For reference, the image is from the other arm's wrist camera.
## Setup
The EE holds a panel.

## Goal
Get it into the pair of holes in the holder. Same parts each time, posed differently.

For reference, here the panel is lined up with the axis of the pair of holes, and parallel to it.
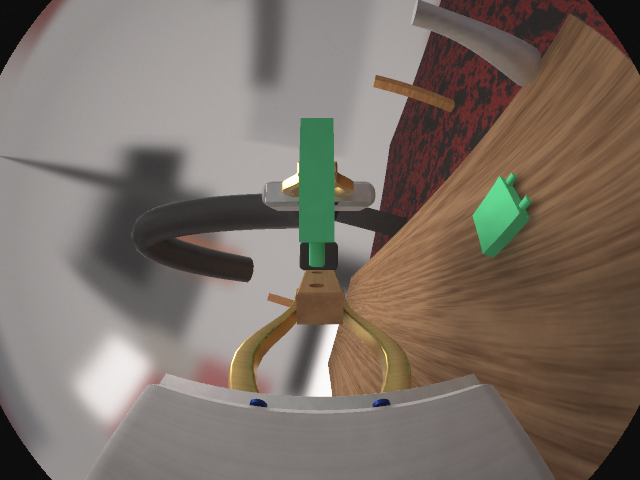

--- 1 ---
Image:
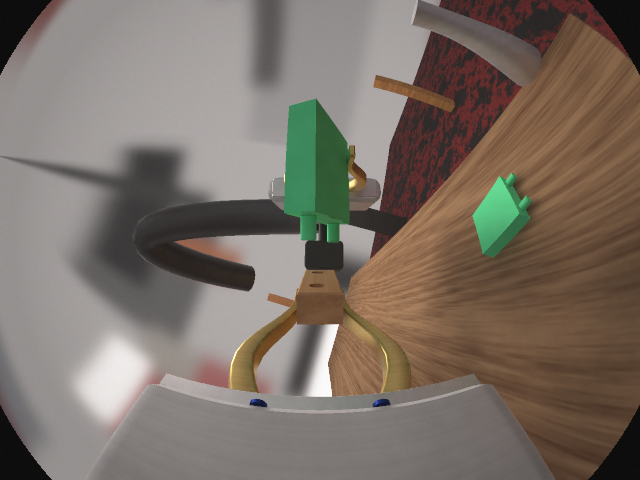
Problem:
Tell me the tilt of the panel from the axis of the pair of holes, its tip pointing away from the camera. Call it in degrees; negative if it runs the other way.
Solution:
-5
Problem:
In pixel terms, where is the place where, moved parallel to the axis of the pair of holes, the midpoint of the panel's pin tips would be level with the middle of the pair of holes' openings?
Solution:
[322, 279]

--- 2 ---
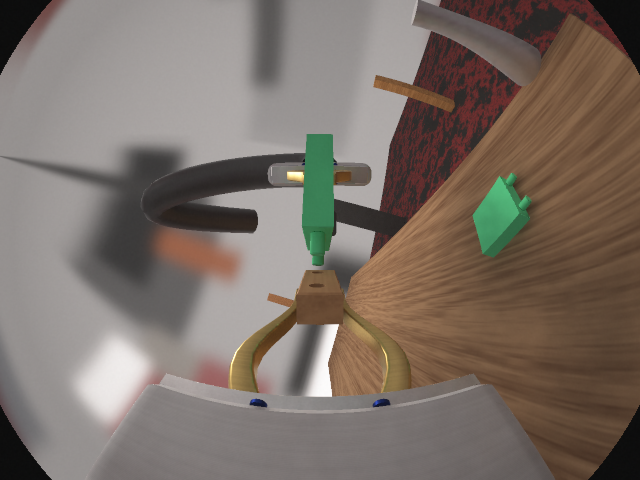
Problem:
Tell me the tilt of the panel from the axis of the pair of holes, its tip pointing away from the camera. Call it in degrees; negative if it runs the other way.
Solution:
-17
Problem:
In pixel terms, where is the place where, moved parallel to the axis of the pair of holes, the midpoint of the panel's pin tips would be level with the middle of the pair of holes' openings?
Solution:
[317, 275]

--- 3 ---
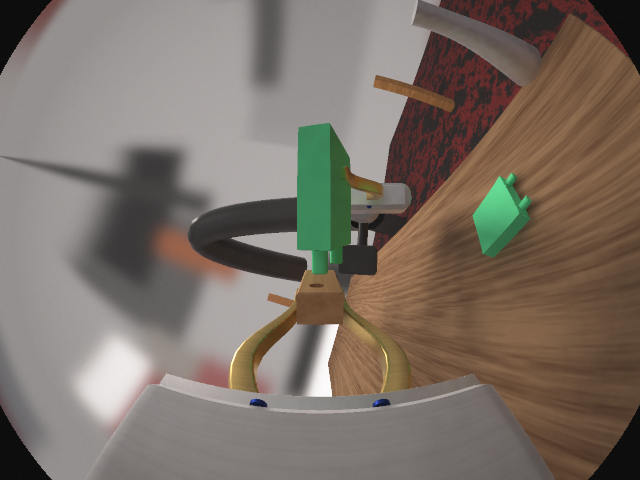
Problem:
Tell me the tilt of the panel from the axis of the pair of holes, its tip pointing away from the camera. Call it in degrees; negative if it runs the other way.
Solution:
0
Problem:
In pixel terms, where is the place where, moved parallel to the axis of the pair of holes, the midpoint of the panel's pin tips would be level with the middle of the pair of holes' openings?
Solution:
[329, 278]

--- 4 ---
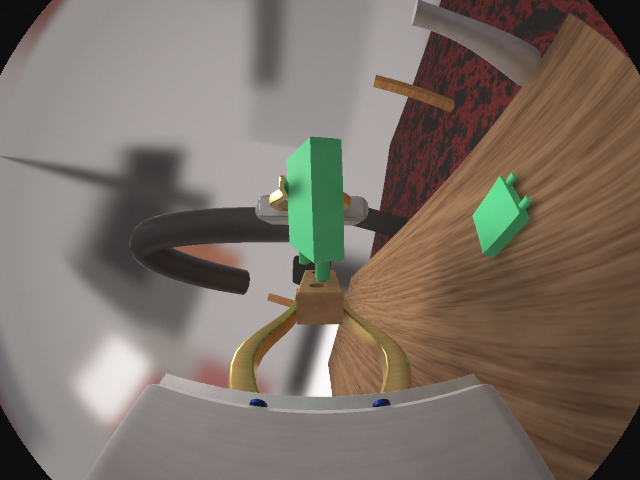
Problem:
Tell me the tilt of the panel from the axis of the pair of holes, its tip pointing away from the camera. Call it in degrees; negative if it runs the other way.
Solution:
7
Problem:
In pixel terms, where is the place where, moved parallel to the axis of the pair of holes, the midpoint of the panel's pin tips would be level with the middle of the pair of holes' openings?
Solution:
[313, 275]

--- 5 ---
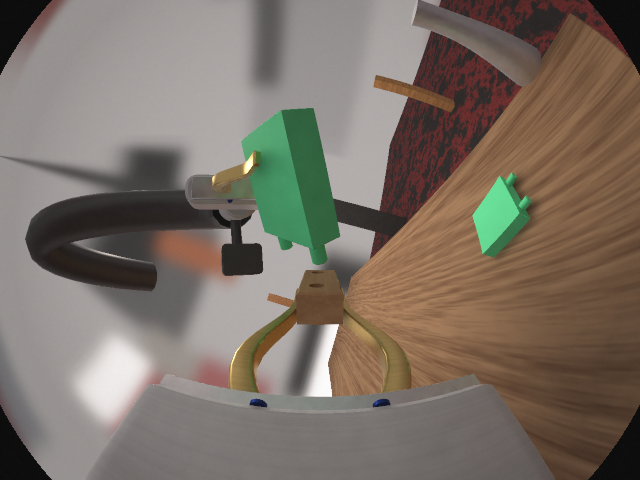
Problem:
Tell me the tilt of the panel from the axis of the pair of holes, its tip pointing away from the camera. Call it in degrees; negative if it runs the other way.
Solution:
18
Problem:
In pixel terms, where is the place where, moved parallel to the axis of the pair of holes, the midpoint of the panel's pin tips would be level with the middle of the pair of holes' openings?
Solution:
[301, 278]

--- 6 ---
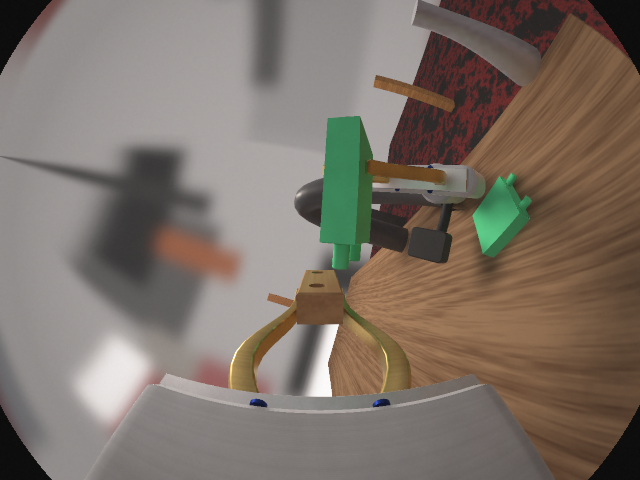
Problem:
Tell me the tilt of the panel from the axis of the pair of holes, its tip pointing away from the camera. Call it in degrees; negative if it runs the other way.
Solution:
0
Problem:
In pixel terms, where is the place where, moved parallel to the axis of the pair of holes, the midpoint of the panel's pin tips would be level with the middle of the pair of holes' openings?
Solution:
[347, 279]
